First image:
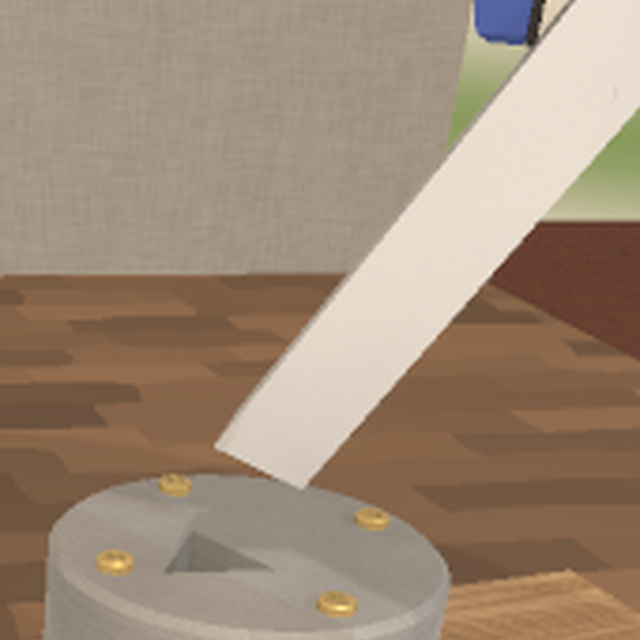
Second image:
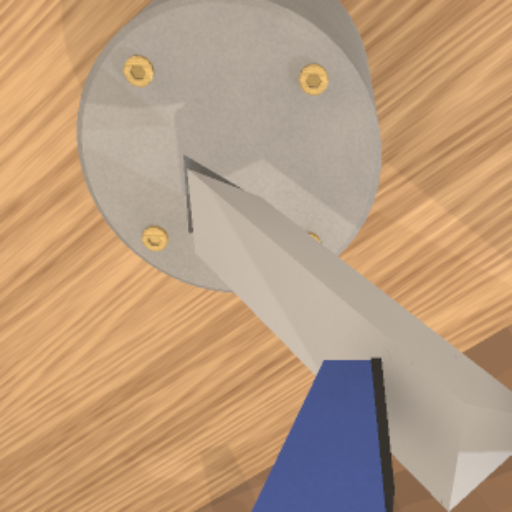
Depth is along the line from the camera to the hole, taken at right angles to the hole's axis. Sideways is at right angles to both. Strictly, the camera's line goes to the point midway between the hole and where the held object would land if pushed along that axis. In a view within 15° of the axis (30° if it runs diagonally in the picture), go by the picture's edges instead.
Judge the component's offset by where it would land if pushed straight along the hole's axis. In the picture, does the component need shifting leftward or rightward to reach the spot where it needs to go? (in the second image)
It needs shifting leftward.
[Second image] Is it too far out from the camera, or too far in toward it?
Too far in toward the camera, 6 mm.
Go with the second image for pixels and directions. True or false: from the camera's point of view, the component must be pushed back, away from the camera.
True
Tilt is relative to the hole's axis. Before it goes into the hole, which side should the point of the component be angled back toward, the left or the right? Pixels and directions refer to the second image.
It should be angled back toward the right.
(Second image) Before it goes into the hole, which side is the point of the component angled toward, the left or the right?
It's angled toward the left.
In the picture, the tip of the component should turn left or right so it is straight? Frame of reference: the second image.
right
